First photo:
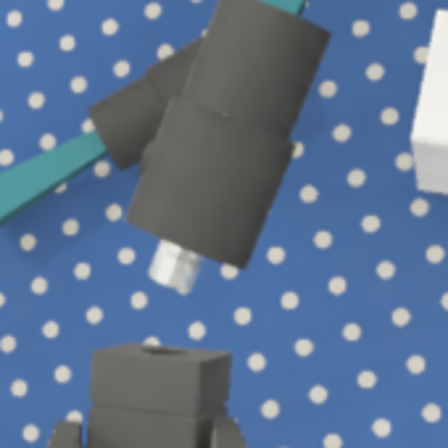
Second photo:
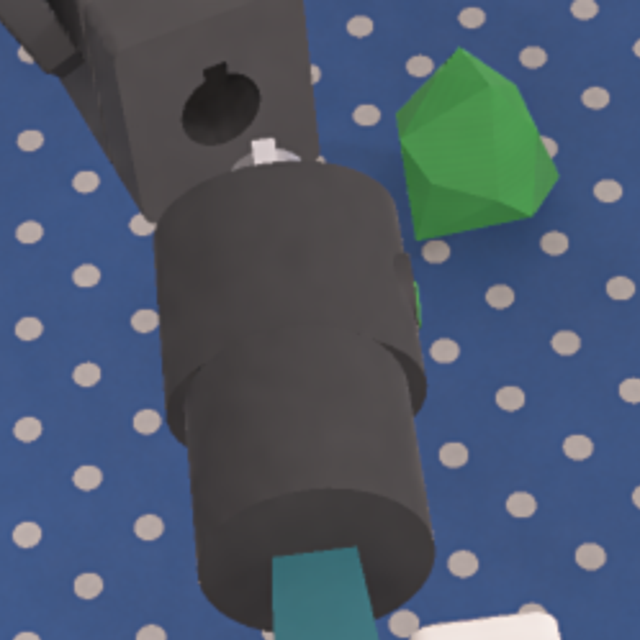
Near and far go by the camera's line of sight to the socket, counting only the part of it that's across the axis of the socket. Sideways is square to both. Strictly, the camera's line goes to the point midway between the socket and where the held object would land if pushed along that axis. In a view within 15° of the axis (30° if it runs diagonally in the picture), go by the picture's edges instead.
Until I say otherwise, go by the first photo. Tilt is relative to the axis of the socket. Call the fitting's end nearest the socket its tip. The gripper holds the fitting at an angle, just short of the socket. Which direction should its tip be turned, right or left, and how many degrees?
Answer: Right, 18 degrees
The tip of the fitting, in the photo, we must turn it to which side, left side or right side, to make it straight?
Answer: right
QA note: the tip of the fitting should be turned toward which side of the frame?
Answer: Right
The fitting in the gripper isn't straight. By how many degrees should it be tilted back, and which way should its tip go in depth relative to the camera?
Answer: 6°, tip toward the camera
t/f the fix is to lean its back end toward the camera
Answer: false
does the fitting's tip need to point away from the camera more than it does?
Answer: no
